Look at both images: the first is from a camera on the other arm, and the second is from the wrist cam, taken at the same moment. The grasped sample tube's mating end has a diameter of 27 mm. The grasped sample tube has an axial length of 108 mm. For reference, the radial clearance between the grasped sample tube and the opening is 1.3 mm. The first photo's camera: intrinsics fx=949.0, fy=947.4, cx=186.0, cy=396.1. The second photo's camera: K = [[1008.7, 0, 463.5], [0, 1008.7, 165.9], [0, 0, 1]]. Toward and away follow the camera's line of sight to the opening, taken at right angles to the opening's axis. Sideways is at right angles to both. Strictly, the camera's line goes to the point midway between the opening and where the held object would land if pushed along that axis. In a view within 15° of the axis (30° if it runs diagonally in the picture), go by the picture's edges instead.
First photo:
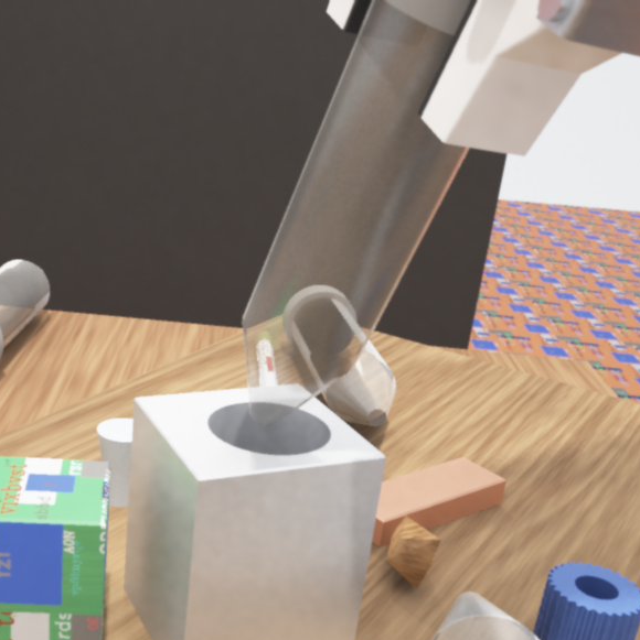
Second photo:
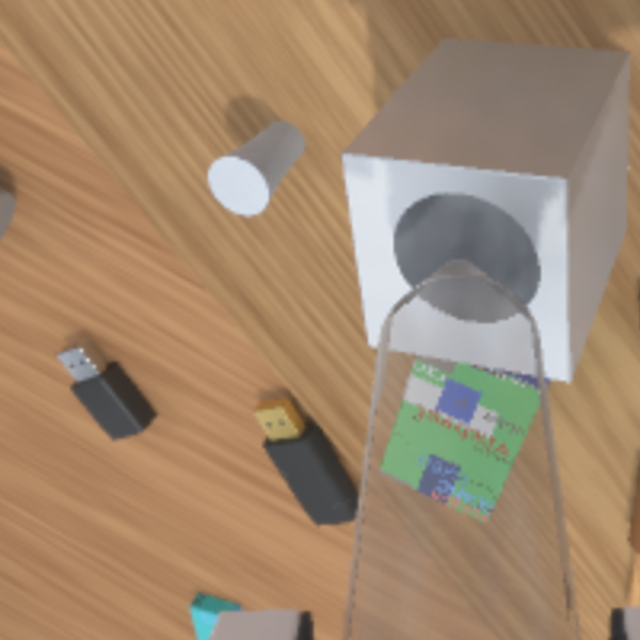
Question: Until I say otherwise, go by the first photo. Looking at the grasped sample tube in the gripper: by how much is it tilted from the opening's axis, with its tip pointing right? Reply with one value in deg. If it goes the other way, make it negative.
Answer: -14
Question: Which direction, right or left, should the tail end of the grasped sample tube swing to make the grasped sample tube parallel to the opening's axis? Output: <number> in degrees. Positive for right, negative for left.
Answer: -14
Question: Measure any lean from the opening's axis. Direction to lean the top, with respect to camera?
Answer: Away from the camera.
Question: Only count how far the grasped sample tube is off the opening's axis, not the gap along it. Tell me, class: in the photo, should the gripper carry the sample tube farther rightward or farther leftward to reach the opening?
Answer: It should carry it farther rightward.
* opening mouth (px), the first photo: (269, 427)
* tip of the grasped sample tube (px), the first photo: (263, 416)
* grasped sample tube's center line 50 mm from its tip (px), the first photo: (345, 240)
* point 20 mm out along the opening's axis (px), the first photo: (278, 348)
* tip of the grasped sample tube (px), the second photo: (459, 274)
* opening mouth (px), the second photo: (465, 260)
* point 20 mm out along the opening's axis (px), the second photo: (427, 324)
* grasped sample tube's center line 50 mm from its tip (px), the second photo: (460, 449)
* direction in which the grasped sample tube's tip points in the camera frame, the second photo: [-0.01, -0.40, 0.92]
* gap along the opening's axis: 2.7 mm
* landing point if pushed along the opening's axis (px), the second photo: (463, 266)
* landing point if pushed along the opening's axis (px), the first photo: (262, 427)
